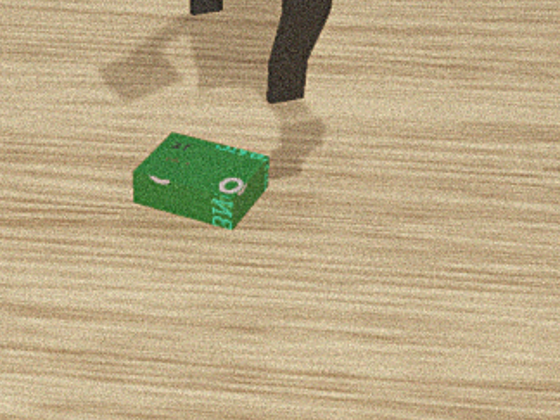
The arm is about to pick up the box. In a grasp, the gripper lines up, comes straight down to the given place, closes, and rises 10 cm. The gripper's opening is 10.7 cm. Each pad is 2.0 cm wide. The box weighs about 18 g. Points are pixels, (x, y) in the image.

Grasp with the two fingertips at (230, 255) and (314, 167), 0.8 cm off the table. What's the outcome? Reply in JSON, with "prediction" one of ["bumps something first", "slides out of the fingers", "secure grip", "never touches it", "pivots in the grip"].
{"prediction": "never touches it"}
